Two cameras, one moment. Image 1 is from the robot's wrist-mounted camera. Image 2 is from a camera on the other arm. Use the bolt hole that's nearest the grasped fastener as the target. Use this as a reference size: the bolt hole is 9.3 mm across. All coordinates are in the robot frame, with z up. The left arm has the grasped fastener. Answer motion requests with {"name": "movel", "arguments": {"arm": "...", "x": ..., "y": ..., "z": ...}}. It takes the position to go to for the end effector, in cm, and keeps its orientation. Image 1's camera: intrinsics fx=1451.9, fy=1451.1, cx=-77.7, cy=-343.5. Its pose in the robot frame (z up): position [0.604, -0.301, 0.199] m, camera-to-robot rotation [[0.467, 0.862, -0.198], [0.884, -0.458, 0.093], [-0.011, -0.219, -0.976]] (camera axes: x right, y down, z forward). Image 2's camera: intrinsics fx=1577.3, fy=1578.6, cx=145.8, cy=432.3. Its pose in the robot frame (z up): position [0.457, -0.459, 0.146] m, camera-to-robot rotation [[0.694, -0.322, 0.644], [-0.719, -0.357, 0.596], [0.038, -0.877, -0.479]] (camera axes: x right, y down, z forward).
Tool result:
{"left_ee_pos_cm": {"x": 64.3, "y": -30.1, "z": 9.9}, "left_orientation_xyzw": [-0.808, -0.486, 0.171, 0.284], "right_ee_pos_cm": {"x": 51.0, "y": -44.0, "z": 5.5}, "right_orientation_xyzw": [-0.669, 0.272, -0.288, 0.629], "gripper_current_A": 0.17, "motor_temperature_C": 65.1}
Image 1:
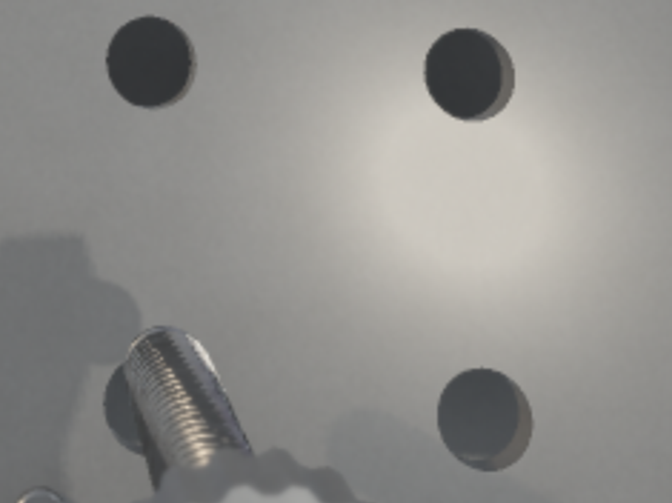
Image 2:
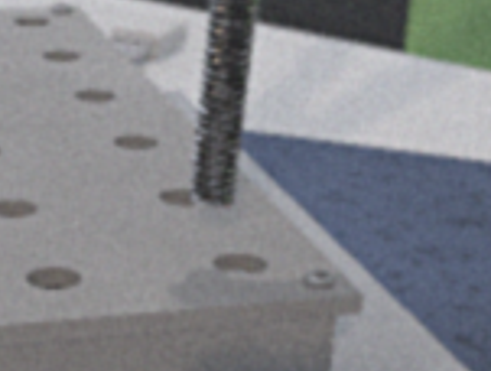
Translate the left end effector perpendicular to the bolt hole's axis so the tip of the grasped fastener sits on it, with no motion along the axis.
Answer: {"name": "movel", "arguments": {"arm": "left", "x": 64.8, "y": -30.4, "z": 9.9}}

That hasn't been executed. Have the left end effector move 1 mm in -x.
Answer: {"name": "movel", "arguments": {"arm": "left", "x": 64.2, "y": -30.1, "z": 9.9}}
